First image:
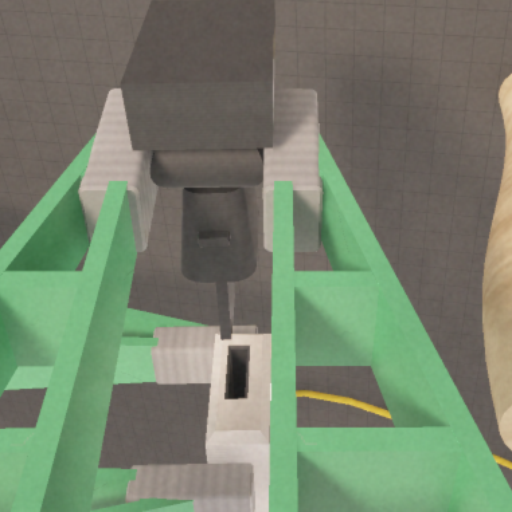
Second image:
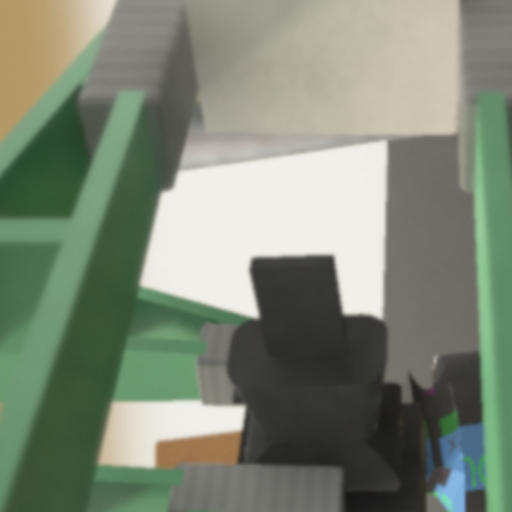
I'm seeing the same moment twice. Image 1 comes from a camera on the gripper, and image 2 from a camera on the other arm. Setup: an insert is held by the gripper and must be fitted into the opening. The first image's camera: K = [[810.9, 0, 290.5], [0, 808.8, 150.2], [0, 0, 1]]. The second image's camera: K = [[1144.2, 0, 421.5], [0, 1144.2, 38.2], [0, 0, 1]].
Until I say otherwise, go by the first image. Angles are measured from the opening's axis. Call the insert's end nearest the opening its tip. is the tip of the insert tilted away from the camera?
no

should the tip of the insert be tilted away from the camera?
yes

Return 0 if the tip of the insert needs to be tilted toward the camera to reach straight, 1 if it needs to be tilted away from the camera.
1

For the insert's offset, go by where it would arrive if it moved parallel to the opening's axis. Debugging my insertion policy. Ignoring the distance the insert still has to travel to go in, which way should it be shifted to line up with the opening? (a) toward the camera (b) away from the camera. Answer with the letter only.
b

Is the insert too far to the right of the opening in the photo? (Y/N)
N
